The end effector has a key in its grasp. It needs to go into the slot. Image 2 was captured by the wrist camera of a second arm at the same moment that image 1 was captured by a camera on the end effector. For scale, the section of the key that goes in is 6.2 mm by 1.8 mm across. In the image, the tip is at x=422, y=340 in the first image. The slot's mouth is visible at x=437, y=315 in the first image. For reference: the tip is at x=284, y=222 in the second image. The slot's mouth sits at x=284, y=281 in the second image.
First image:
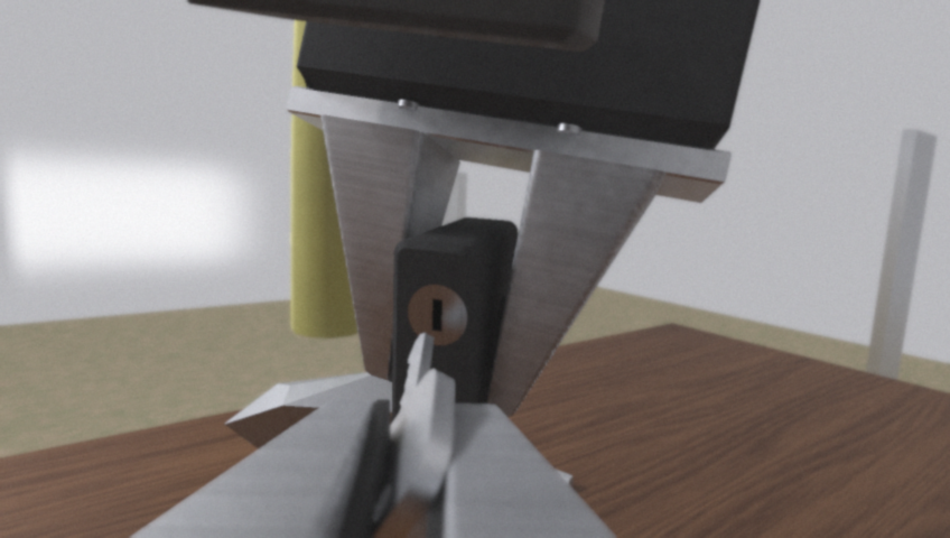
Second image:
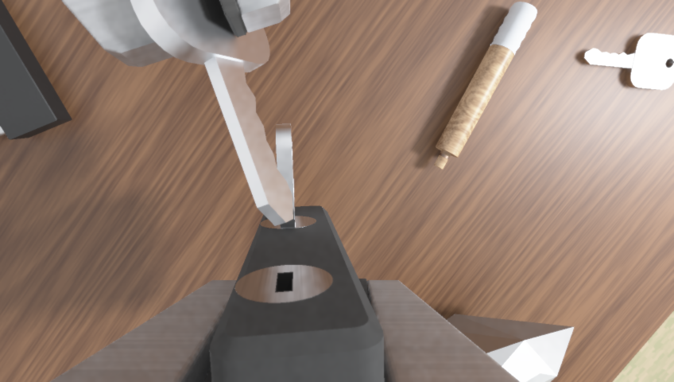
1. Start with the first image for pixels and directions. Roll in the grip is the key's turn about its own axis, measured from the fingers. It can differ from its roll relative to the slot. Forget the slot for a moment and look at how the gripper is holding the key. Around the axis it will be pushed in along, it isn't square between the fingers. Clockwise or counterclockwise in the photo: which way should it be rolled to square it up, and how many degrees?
counterclockwise, 29 degrees
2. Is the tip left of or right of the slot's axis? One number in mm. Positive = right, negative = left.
-0.3
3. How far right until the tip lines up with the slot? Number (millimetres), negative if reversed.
0.3
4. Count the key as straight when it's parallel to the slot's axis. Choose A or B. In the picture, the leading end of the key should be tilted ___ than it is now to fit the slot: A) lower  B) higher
A
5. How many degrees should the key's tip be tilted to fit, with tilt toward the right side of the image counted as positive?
17°
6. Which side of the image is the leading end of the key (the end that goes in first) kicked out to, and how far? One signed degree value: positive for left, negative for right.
17°
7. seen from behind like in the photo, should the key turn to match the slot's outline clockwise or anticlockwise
anticlockwise
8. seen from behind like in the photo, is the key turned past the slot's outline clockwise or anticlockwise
clockwise
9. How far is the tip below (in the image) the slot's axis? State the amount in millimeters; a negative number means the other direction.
2.7
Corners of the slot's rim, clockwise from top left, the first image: x=432, y=298, x=442, y=299, x=441, y=331, x=431, y=330
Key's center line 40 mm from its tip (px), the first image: x=391, y=518
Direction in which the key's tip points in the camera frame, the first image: [-0.01, -0.35, 0.94]
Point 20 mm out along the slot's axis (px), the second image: x=277, y=120
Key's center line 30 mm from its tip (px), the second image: x=204, y=2
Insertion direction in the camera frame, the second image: [0.03, 0.99, 0.14]
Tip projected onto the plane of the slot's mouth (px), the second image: x=286, y=274
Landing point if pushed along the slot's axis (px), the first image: x=435, y=328
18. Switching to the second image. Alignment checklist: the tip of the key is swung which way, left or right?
right
